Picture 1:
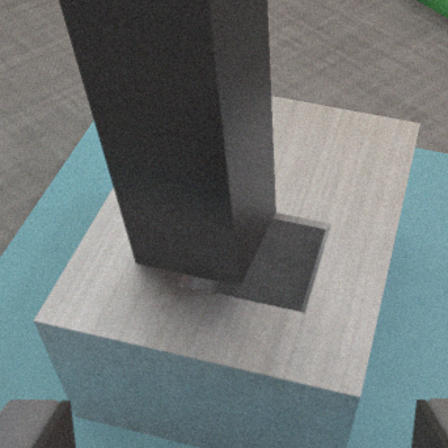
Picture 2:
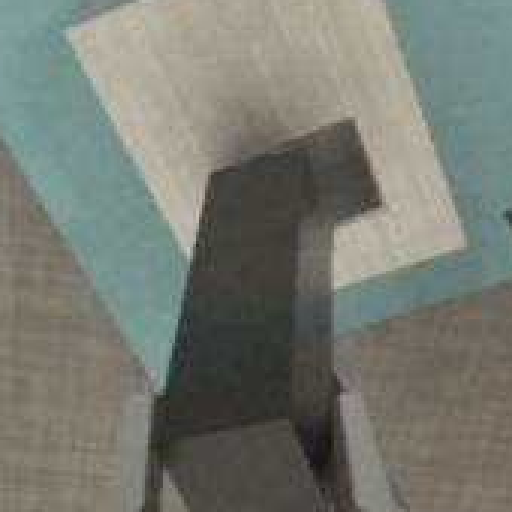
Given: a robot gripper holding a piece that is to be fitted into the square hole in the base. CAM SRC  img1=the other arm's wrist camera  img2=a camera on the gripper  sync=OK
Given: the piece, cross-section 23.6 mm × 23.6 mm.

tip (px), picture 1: x=207, y=237
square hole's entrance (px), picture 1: x=257, y=253
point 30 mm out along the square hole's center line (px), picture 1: x=260, y=131
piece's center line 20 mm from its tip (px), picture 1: x=195, y=158
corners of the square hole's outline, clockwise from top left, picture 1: x=219, y=203, x=326, y=225, x=301, y=308, x=183, y=282
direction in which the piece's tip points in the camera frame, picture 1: [0.04, 0.57, 0.82]
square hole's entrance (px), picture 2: x=317, y=184
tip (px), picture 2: x=272, y=200
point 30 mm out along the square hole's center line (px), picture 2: x=325, y=254
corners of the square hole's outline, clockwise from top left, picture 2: x=248, y=159, x=350, y=121, x=384, y=208, x=287, y=242
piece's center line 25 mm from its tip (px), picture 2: x=266, y=260
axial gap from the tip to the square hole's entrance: 1.0 mm
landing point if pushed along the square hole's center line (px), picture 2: x=272, y=198
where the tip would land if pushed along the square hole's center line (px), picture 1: x=208, y=240
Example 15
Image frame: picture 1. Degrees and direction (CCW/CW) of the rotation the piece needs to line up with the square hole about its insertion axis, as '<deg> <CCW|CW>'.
3.6 CCW
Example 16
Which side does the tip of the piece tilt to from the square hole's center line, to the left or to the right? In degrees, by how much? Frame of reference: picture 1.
4.0° right
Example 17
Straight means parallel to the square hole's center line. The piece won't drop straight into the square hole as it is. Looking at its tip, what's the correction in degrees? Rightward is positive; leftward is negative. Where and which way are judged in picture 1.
-4.0°
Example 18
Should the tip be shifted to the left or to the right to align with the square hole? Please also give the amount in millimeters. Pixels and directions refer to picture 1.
10.7 mm right
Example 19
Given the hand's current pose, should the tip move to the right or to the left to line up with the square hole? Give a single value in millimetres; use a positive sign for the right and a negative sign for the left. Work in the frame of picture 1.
10.7
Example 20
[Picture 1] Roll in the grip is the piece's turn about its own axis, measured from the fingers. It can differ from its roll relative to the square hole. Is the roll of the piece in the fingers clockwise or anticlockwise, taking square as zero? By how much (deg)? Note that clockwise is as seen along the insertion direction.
20.3° anticlockwise
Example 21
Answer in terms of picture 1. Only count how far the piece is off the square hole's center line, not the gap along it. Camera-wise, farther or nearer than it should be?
Farther
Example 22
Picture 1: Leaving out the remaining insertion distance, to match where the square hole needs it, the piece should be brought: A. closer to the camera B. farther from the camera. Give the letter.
A
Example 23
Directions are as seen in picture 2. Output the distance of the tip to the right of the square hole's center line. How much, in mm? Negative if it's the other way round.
-11.1
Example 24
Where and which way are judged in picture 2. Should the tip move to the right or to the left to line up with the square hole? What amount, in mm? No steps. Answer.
11.1 mm right
